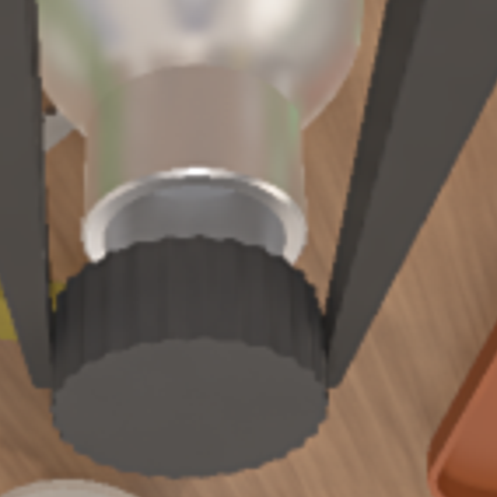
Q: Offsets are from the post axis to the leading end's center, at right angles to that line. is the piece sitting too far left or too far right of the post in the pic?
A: too far left
